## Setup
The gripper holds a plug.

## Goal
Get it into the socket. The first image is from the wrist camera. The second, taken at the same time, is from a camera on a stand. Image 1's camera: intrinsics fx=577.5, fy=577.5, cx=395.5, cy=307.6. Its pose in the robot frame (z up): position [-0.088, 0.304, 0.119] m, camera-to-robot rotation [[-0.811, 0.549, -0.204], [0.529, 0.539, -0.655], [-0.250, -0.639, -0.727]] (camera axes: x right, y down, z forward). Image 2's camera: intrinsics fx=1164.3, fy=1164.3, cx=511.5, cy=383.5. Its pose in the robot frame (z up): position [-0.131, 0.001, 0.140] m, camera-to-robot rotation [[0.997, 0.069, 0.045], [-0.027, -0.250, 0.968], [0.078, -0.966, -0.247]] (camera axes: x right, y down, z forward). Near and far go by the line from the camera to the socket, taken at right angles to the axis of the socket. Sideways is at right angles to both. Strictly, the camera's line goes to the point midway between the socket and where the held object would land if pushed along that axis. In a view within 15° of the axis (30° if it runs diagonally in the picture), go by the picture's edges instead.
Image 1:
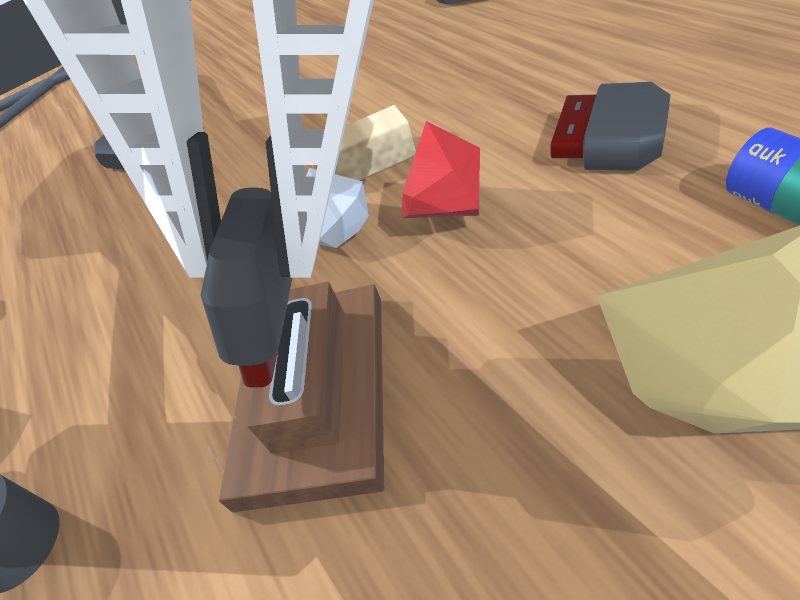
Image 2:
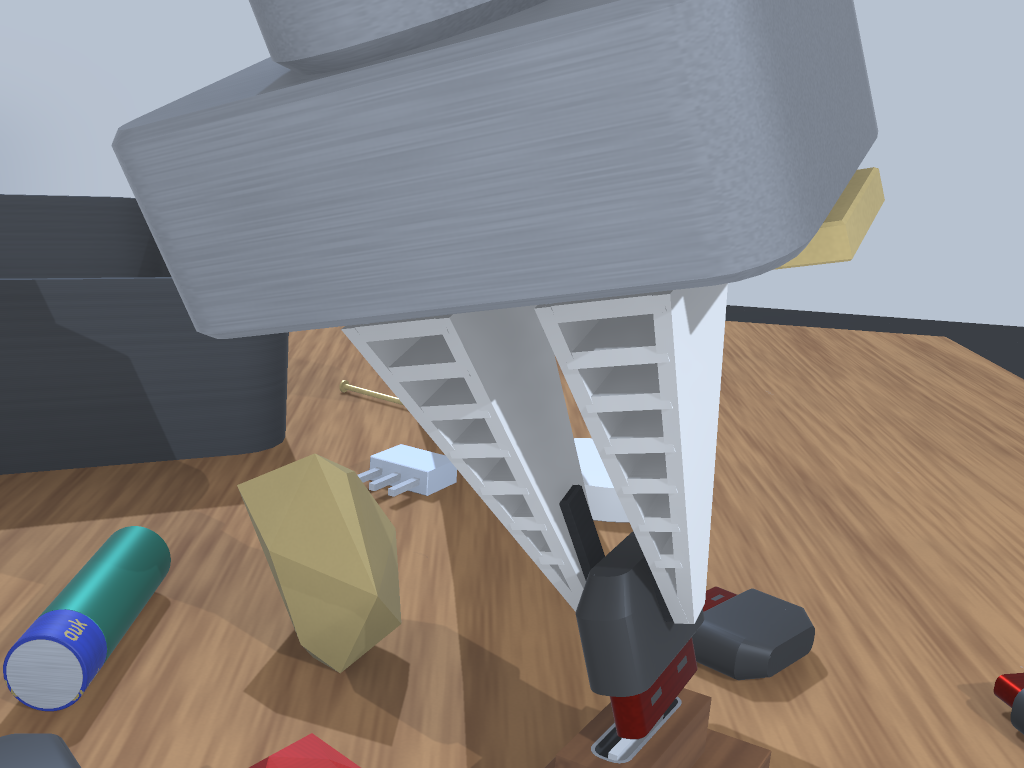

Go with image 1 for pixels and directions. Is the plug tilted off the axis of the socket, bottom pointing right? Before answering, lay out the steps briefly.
Bottom at (267, 338)
30 mm back along its center line: (244, 228)
If it were straight, that would be at (201, 243)
The difference has a component of 43.3 px right
At about 5.34 px/mm, that's 43.3 / 5.34 = 8.1 mm
Its tail end leans asin(8.1 / 30) = 16° that way, so its bottom points left
Final answer: no

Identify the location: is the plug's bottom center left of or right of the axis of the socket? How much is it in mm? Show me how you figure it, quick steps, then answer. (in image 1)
Bottom at (267, 338), socket at (291, 347)
Gap along the axis ≈ 6.0 mm
Pushed straight in, it lands at (277, 353)
Its miss has a component of 14.9 px left
Scale that way ≈ 4.35 px/mm
Offset = 14.9 / 4.35 = 3.4 mm
Final answer: 3.4 mm left

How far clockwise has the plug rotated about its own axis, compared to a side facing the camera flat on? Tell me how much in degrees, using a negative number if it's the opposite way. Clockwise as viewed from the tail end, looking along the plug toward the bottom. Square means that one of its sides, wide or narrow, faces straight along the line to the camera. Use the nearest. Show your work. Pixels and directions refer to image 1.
Across its bottom, its midline runs from (253, 338) to (280, 338)
Square to the camera, that would run from (253, 341) to (280, 335)
So it's rolled about 17° clockwise
Final answer: +17
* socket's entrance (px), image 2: (638, 724)
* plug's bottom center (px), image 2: (659, 700)
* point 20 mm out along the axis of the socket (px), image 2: (649, 632)
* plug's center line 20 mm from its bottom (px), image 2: (641, 607)
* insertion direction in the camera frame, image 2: [-0.08, 0.97, 0.25]
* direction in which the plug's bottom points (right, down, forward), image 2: [0.20, 0.96, 0.20]
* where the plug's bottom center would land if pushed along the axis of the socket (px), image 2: (655, 727)
